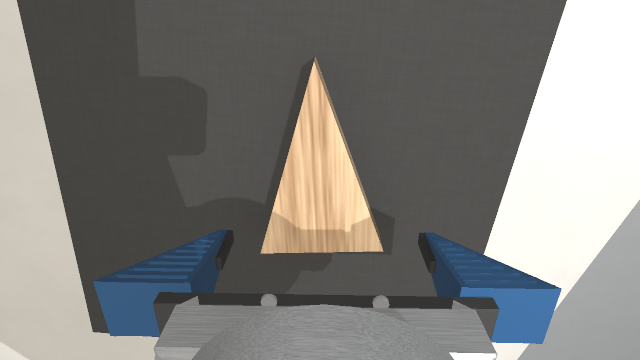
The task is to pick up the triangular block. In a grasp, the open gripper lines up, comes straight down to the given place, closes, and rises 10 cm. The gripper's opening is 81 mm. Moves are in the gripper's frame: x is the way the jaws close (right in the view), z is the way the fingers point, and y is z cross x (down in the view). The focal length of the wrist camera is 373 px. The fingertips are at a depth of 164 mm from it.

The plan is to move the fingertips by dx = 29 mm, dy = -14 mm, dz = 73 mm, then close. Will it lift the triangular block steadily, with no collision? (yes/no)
no

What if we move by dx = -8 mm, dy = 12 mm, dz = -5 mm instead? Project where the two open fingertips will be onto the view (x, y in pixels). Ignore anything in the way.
[216, 263] and [400, 265]

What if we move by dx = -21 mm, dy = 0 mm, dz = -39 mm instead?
[148, 295] and [382, 299]
